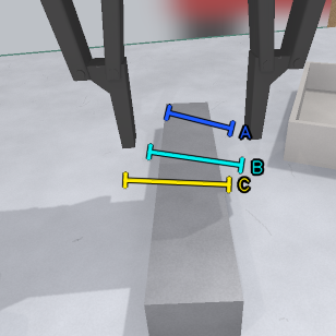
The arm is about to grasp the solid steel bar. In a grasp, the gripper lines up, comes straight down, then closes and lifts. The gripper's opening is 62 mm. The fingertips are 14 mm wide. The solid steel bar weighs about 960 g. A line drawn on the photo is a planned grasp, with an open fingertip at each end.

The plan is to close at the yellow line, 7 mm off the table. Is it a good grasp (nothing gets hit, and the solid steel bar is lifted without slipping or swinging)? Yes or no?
Yes
